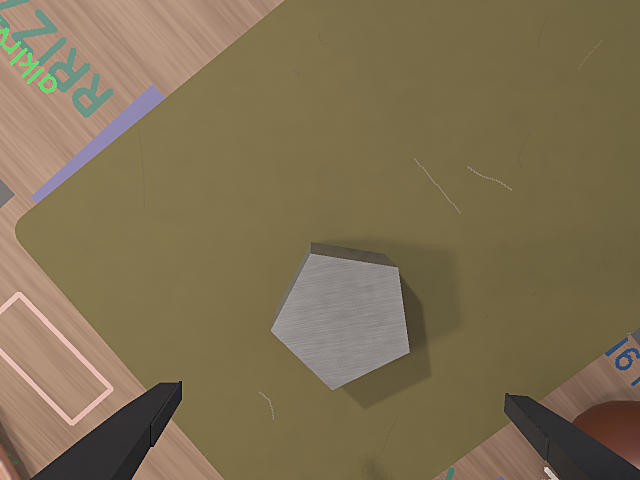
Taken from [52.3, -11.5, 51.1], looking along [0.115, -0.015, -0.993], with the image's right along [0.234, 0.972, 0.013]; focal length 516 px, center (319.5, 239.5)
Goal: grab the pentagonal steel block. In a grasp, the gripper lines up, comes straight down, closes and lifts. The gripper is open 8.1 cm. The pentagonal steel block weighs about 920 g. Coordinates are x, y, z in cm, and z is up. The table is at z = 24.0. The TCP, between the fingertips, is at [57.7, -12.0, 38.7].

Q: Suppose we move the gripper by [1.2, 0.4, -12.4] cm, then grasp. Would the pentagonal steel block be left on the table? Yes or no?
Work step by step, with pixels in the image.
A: Open fingertips: [259, 309] and [424, 315]
Their height above the table: 2.3 cm
Way in: clear.
The fingers overlap it by 2.0 cm from their tips.
Width at the pads: 6.0 cm
Once gripped, the pads press on it about 20° from head-on.
Weight: about 920 g
Center of mass: [341, 307], 0.2 cm horizontally from the middle of where it's gripped
The pads can hold that.
Answer: No
